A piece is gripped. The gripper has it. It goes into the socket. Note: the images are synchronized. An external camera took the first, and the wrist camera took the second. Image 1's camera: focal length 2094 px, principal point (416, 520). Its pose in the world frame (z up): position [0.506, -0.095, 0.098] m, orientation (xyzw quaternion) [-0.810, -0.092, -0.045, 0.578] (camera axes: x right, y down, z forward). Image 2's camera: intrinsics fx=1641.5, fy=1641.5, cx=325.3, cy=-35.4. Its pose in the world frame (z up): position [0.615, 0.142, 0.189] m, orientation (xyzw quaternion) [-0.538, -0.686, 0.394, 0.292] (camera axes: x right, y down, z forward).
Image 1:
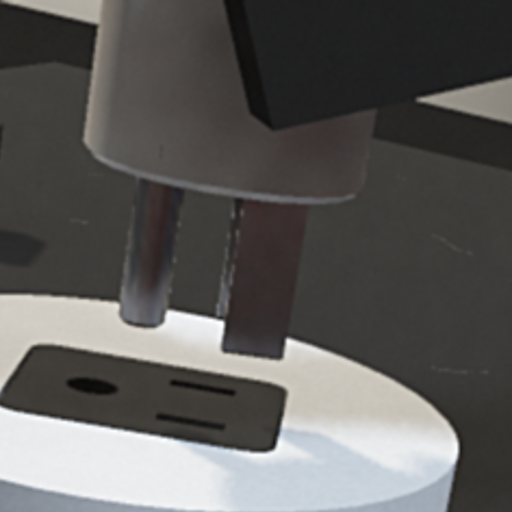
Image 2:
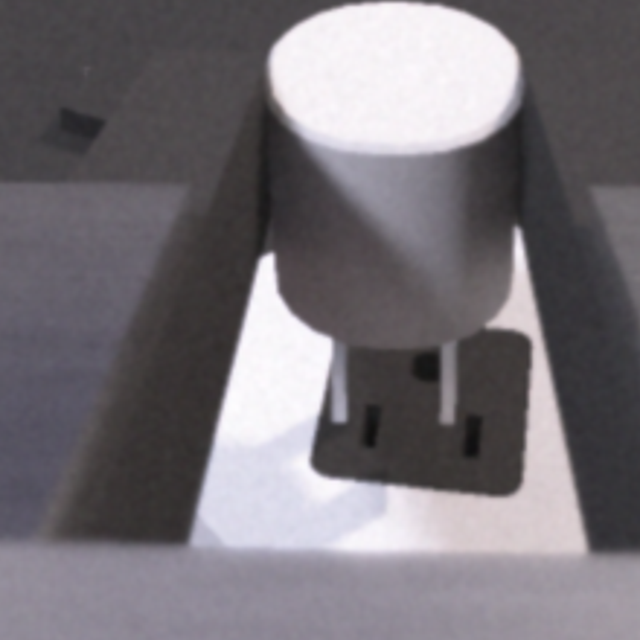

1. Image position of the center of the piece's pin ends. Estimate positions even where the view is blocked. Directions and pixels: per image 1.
(198, 331)
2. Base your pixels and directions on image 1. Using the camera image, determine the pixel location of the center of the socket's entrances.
(148, 395)
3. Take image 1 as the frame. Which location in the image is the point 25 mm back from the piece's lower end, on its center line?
(235, 86)
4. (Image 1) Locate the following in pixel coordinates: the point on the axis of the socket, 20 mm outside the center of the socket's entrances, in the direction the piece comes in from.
(175, 208)
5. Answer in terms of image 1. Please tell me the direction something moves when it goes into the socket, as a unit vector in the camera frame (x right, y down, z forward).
[-0.18, 0.93, 0.33]
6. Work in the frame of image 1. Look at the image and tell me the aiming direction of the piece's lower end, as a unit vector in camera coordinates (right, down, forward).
[-0.18, 0.93, 0.33]
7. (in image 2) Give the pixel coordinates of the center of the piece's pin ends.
(394, 373)
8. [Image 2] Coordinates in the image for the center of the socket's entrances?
(425, 400)
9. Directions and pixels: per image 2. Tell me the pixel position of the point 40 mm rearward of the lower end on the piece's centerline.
(393, 108)
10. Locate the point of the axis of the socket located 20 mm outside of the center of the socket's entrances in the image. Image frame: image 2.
(426, 281)
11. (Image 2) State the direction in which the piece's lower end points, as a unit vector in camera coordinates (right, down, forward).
[0.02, 0.85, 0.52]
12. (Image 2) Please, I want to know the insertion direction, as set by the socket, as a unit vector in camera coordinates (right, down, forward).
[0.02, 0.85, 0.52]
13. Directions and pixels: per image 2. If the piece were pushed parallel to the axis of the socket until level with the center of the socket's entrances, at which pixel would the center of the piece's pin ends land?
(394, 423)
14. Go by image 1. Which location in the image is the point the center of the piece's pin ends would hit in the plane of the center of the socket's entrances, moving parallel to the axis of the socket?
(186, 412)
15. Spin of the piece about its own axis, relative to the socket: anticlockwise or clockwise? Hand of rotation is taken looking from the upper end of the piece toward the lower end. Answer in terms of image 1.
anticlockwise
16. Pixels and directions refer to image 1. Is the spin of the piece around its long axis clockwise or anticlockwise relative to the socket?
anticlockwise
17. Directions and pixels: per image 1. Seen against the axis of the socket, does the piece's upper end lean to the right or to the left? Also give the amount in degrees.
0°
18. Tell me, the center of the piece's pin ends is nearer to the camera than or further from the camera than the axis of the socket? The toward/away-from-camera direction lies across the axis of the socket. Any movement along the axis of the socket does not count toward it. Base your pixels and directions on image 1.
nearer
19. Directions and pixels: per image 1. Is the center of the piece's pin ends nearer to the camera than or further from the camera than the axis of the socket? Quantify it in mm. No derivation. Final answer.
nearer, 4 mm
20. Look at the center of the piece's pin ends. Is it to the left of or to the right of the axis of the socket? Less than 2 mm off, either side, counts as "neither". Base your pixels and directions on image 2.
left
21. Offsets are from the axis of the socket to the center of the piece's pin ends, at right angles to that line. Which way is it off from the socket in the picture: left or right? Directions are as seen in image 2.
Left
